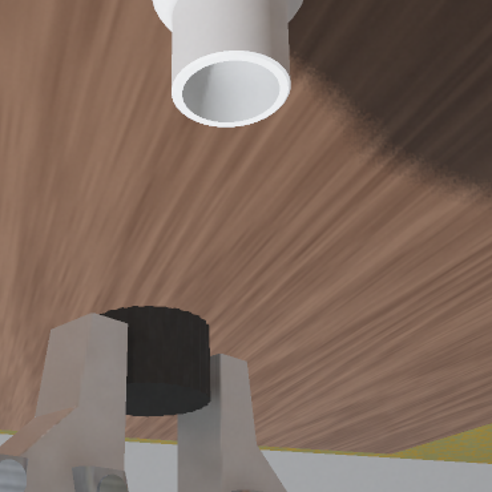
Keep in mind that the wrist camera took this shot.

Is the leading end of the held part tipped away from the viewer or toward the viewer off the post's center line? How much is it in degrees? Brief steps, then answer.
Leading end at (148, 329)
10 mm back along its center line: (147, 390)
If it were straight, that would be at (147, 391)
The difference has a component of 0.5 px toward the viewer
At about 1.72 px/mm, that's 0.5 / 1.72 = 0.3 mm
Its tail end leans asin(0.3 / 10) = 2° that way, so its leading end points away from the viewer
Answer: 2° away

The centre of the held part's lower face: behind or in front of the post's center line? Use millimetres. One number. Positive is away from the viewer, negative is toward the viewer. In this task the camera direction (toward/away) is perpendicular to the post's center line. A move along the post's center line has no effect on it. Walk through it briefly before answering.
Leading end at (148, 329), post at (230, 93)
Gap along the axis ≈ 16.4 mm
Pushed straight on, it lands at (149, 233)
Its miss has a component of 135.4 px away from the viewer
Scale that way ≈ 3.84 px/mm
Offset = 135.4 / 3.84 = 35.3 mm
Answer: +35.3
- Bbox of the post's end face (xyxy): [172, 53, 290, 128]
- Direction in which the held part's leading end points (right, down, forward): [0.01, -0.96, 0.30]
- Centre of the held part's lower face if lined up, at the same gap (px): (233, 221)
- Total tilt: 2°
